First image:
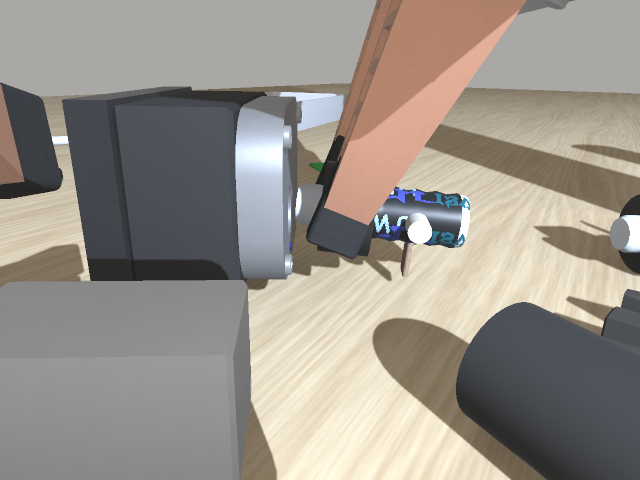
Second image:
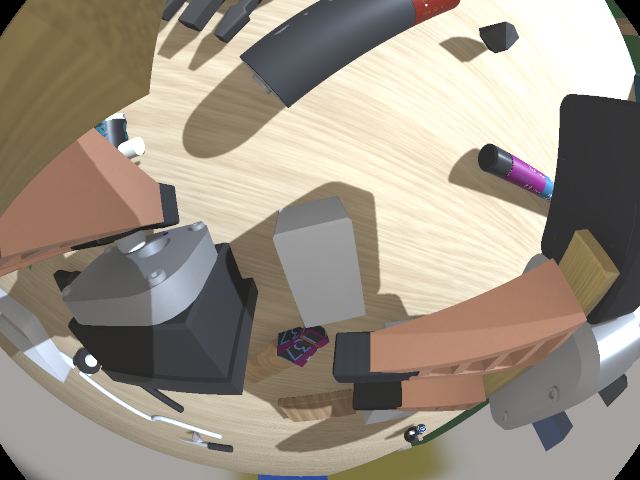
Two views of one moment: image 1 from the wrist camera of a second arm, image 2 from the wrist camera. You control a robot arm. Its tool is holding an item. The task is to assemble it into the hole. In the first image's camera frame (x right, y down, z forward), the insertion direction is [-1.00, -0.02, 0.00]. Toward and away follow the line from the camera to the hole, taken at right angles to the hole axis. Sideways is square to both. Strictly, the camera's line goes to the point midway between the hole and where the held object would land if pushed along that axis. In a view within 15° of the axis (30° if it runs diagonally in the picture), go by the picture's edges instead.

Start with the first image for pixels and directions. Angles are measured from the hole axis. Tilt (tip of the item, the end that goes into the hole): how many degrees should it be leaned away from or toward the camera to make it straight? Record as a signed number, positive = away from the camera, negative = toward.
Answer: -2°

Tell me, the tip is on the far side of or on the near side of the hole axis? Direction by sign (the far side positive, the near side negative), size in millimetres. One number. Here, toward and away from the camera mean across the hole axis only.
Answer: 9

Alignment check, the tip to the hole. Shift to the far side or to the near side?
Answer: near side

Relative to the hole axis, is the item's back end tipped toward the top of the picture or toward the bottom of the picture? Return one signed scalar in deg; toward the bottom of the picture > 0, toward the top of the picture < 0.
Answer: 5

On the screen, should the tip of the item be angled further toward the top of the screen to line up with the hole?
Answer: No
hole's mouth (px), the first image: (289, 211)
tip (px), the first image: (297, 203)
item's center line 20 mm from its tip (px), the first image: (376, 212)
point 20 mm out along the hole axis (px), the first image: (374, 212)
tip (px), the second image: (133, 247)
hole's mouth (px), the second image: (153, 247)
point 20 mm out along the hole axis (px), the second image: (129, 186)
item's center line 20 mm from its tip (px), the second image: (116, 187)
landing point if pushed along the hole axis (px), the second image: (135, 251)
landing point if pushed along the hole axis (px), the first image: (291, 203)
